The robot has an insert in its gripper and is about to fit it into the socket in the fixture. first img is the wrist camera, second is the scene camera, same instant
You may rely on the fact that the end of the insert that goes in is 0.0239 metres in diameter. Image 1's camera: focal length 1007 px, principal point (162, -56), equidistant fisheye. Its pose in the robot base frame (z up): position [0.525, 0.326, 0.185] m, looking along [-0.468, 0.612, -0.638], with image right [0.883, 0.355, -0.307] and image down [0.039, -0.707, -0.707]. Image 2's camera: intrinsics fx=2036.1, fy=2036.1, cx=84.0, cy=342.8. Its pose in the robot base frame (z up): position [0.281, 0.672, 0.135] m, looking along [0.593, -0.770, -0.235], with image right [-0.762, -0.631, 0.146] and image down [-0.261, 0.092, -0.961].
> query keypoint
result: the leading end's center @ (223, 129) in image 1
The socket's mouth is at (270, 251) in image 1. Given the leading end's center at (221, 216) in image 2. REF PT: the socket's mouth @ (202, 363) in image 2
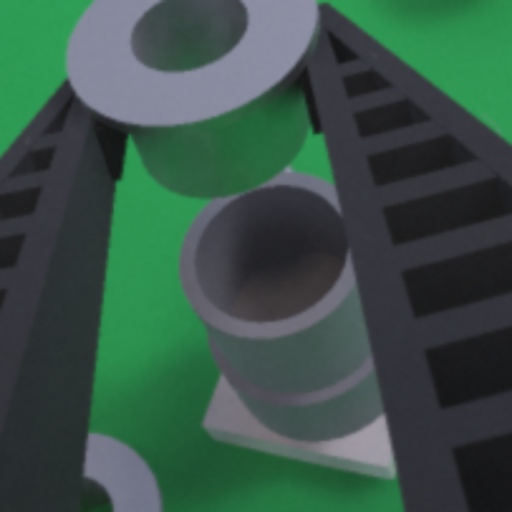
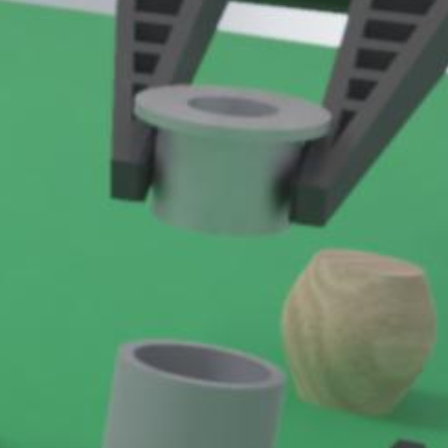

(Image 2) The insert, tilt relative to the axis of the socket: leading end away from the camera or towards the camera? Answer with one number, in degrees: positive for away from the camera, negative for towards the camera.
+5

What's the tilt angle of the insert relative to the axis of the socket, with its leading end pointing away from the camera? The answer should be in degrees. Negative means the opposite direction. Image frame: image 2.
+5

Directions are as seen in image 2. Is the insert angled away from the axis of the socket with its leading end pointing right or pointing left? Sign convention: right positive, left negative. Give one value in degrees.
+3

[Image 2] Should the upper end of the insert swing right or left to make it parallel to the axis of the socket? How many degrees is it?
Right, 3 degrees

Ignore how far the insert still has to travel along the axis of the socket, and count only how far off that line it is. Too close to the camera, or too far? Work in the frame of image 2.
Too close.

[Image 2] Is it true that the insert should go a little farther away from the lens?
Yes
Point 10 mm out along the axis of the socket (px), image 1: (255, 218)
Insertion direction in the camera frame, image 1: [0.31, 0.71, 0.64]
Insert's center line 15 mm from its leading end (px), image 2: (230, 128)
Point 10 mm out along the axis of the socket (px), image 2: (211, 307)
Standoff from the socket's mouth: 26.5 mm
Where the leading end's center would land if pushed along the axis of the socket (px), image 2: (196, 368)
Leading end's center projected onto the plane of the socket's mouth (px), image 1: (268, 226)
